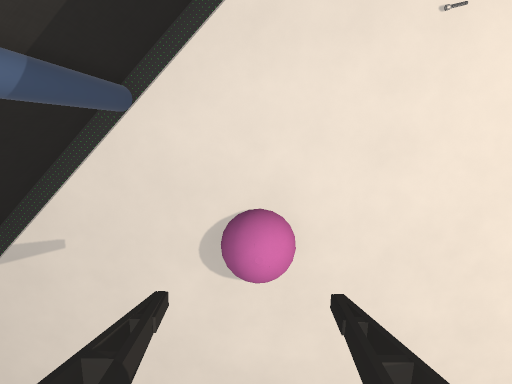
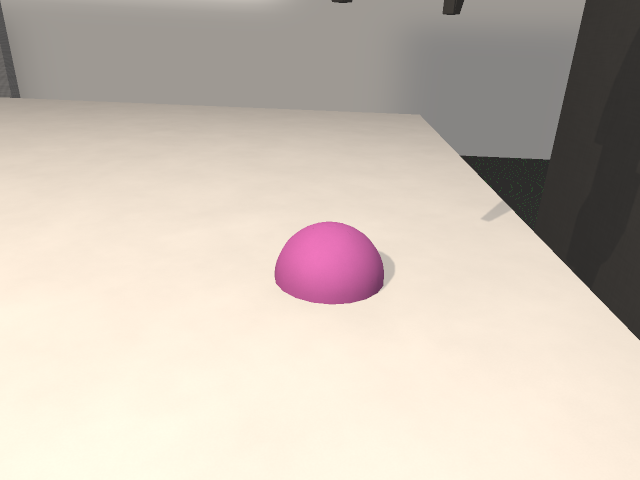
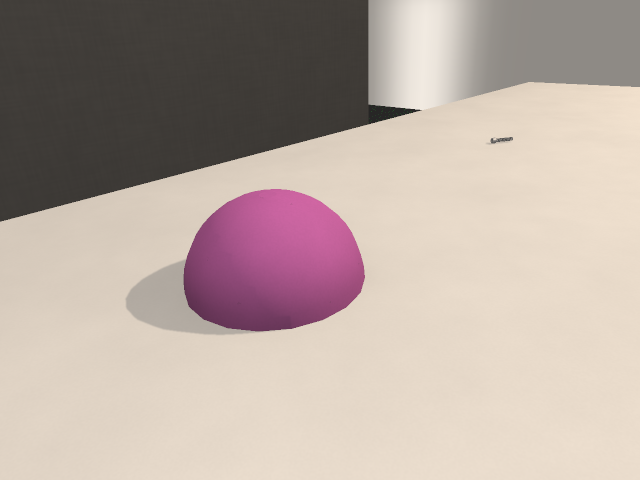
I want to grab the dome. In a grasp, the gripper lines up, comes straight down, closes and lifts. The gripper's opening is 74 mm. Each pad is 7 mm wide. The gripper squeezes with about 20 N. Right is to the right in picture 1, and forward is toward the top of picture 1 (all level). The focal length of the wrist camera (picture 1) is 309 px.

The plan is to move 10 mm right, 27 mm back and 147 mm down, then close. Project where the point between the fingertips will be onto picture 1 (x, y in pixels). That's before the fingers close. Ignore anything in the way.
[262, 240]

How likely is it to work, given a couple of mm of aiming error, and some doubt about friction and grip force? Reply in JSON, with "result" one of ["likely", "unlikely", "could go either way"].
{"result": "could go either way"}

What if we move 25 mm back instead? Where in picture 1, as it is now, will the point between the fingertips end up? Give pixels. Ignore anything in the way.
[250, 347]

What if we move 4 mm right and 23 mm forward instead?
[259, 253]

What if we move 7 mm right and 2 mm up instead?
[264, 302]

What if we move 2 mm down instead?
[249, 297]

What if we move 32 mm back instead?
[250, 360]

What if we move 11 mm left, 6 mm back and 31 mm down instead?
[231, 279]

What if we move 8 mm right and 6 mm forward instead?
[267, 287]

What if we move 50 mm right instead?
[358, 299]
